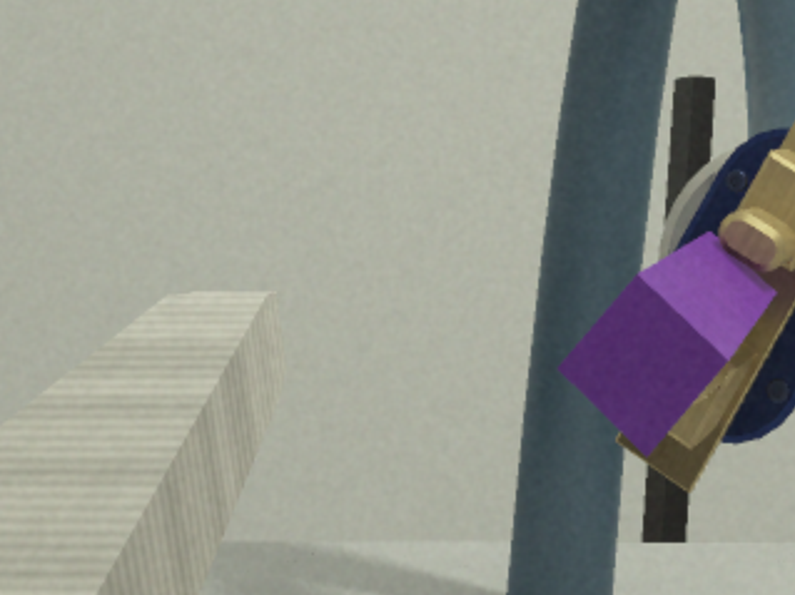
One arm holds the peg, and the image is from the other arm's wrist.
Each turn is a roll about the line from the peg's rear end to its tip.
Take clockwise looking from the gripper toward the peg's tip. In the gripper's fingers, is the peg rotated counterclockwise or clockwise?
Counterclockwise
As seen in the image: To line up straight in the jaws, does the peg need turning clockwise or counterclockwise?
Counterclockwise
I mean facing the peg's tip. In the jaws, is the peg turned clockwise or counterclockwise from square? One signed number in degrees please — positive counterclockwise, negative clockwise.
-11
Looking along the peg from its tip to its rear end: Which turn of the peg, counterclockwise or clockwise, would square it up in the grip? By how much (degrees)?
Counterclockwise, 11°
